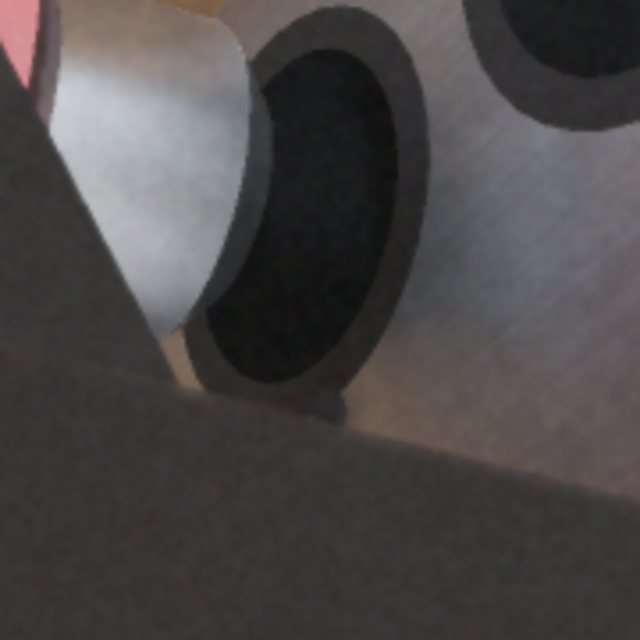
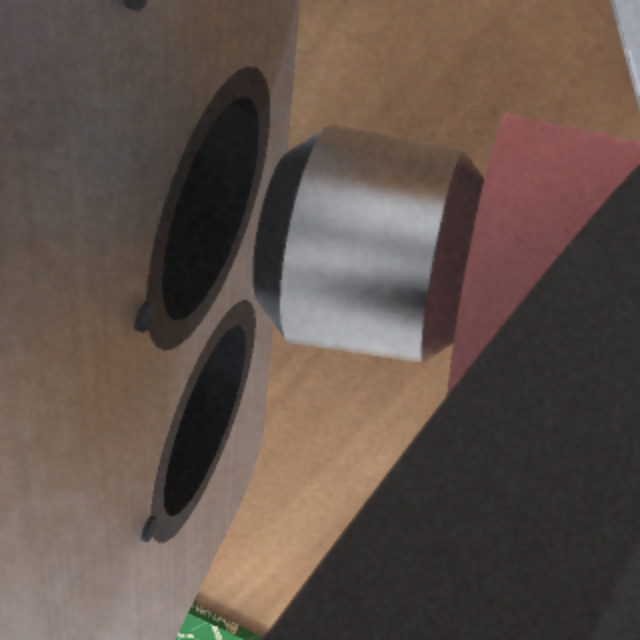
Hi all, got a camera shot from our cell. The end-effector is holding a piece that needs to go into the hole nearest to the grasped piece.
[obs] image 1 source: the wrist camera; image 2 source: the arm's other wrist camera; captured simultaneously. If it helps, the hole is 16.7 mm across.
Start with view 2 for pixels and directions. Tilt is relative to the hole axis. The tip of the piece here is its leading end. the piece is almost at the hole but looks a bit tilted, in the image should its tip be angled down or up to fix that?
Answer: its tip should be angled up.
